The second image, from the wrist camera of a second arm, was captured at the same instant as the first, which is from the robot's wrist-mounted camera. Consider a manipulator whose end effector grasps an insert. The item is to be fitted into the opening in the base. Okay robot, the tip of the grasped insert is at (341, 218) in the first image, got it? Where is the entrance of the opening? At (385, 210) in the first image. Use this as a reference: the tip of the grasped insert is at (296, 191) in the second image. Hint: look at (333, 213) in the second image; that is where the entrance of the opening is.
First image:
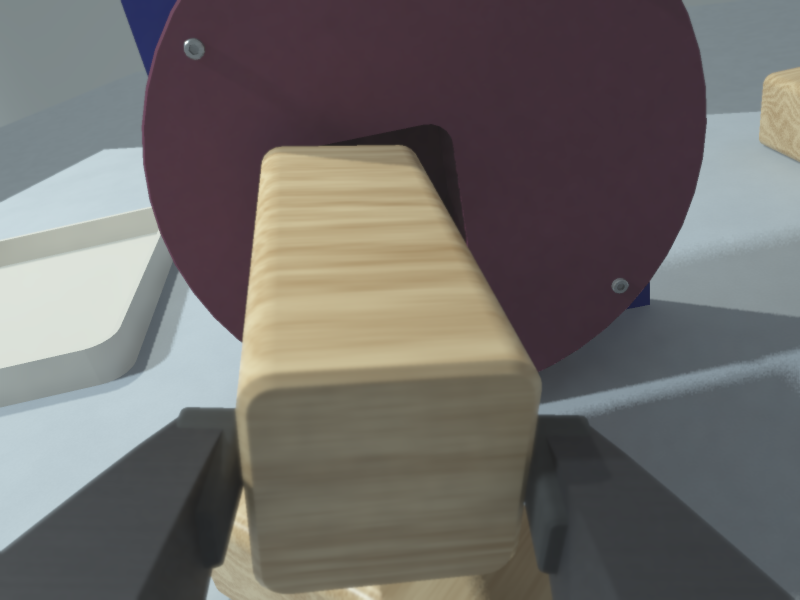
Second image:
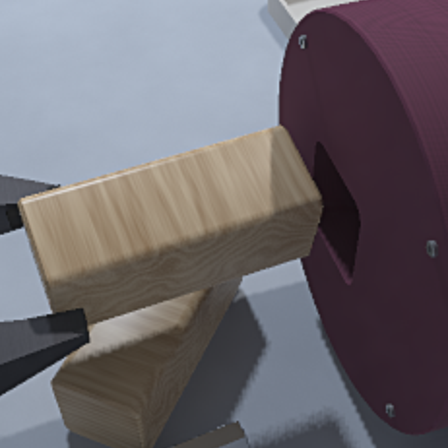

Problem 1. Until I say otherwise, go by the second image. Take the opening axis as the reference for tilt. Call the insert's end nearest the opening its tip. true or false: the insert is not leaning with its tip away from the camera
false
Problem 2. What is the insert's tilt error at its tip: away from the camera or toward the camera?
The tip is off by 3° away from the camera.
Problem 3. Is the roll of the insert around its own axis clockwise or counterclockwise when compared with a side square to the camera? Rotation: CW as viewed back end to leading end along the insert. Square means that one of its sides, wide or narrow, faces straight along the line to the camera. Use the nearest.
counterclockwise
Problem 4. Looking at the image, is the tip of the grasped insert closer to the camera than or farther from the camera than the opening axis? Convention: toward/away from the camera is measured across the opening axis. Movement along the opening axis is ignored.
farther
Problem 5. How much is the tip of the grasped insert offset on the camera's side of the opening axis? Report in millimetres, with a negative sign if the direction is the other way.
-3.9
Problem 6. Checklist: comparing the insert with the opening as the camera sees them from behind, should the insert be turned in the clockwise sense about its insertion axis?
No
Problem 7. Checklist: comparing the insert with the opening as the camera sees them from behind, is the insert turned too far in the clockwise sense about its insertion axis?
Yes
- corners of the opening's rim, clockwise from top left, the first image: (290, 151), (449, 119), (471, 262), (327, 290)
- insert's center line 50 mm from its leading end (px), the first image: (360, 322)
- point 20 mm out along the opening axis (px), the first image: (389, 242)
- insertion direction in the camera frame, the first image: [-0.07, -0.49, 0.87]
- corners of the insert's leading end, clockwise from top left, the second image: (283, 123), (324, 203), (309, 255), (272, 180)
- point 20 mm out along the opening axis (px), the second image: (279, 227)
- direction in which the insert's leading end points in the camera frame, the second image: [0.93, -0.30, 0.21]
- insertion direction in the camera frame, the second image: [0.95, -0.25, 0.17]
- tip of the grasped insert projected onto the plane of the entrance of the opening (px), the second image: (323, 184)
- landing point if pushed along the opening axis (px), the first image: (341, 203)
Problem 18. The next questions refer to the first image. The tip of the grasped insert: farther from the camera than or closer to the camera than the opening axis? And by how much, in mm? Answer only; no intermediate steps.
closer, 2.6 mm
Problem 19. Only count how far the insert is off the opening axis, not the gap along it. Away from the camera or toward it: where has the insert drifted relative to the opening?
Toward it
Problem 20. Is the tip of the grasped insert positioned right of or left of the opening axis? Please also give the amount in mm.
left, 11.0 mm
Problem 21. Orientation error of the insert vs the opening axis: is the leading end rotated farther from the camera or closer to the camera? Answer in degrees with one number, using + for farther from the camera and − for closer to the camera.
1
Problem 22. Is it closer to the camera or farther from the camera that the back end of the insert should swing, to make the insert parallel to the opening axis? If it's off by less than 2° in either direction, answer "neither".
neither
